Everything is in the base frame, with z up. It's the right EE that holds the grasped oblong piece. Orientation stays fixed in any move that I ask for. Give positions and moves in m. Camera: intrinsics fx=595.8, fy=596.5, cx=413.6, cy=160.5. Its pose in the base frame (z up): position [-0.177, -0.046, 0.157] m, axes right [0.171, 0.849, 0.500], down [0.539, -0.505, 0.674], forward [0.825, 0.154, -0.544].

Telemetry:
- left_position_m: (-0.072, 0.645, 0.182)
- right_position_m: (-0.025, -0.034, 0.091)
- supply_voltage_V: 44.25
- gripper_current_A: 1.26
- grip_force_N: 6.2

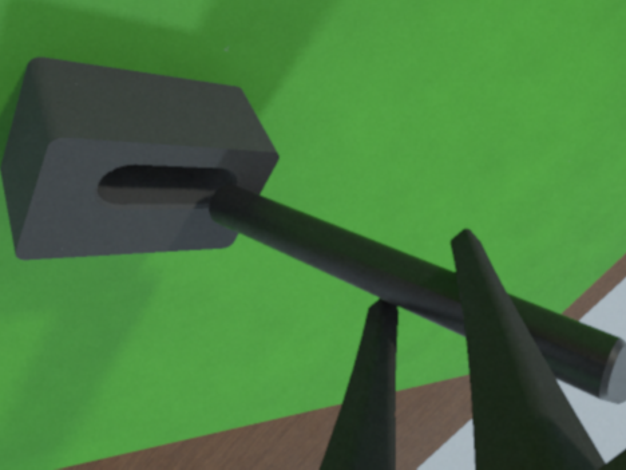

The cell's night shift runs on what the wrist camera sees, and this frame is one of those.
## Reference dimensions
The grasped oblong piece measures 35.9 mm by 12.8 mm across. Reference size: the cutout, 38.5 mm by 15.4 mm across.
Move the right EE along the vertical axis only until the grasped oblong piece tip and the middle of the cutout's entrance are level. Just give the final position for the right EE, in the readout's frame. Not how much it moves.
(-0.025, -0.034, 0.088)
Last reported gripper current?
1.26 A
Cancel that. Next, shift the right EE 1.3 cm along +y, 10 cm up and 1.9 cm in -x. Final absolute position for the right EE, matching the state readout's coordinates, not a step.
(-0.044, -0.021, 0.191)
